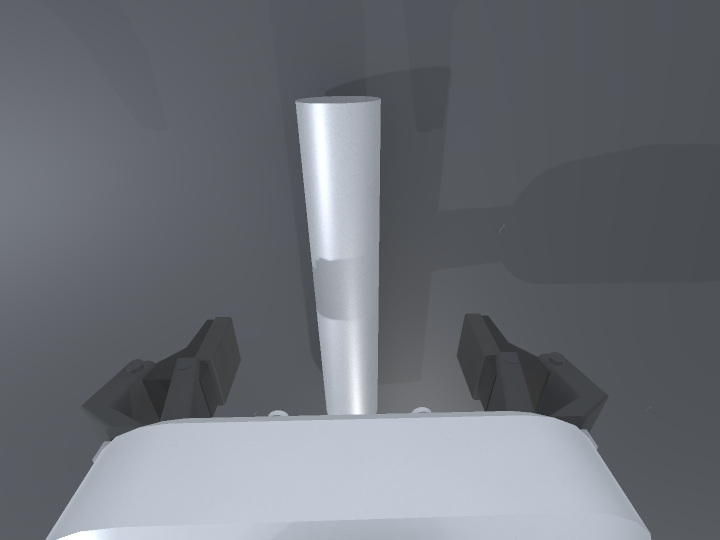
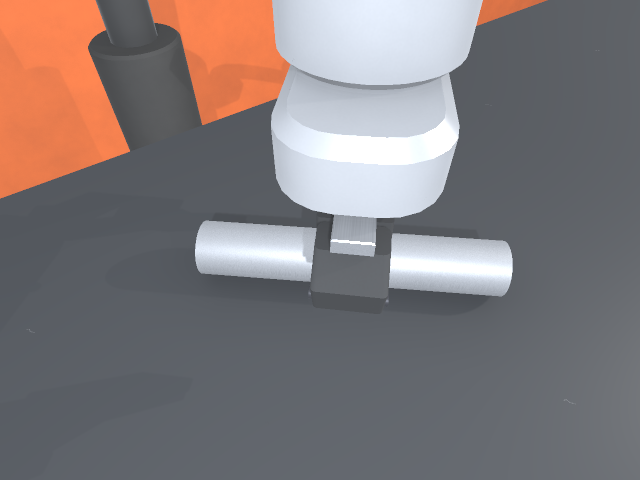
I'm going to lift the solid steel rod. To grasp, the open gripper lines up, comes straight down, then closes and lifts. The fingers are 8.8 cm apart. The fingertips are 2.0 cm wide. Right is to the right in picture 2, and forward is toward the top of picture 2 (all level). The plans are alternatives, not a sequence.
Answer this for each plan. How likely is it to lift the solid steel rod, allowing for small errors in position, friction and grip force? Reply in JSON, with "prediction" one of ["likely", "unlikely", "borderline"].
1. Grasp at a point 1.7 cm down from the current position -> {"prediction": "unlikely"}
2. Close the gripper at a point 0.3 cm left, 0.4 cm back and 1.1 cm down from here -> {"prediction": "unlikely"}
